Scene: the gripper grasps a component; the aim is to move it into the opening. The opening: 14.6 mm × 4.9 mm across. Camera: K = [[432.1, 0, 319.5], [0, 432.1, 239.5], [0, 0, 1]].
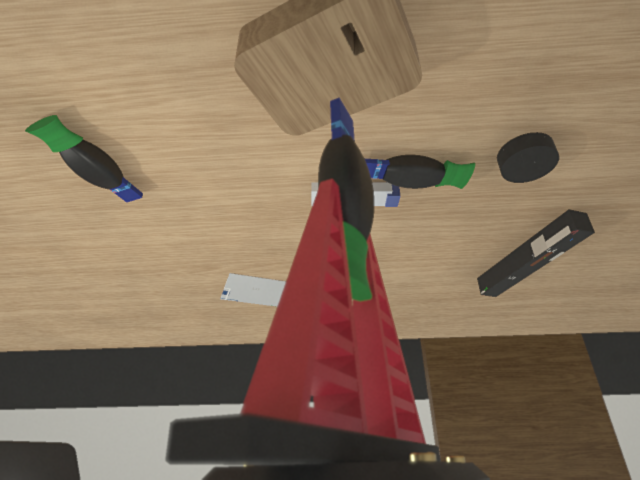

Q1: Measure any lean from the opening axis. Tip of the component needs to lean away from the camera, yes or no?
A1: Yes
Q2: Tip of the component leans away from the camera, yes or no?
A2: No
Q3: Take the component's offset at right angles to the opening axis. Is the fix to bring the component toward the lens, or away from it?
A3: Toward the lens, 2.8 mm.
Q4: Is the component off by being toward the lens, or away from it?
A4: Away from the lens, 2.8 mm.
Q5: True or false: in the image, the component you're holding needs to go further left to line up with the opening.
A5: False
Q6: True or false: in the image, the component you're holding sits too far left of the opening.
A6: True
